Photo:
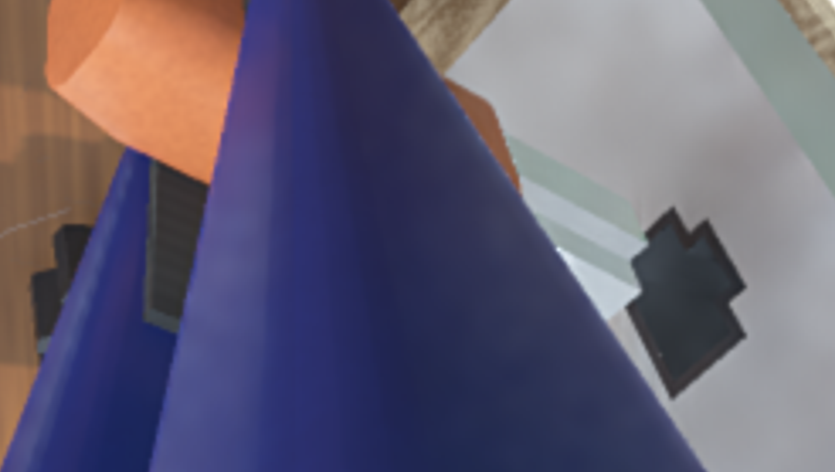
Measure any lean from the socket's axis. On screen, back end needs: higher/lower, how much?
Lower, 8°

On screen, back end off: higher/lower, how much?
Higher, 8°

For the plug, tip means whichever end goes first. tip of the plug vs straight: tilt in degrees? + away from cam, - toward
-4°

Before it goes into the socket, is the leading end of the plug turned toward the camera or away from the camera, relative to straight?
toward

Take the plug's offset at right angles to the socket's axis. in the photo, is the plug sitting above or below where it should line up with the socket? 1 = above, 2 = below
1

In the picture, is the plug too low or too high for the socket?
It's too high in the picture.

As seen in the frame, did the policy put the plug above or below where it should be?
Above
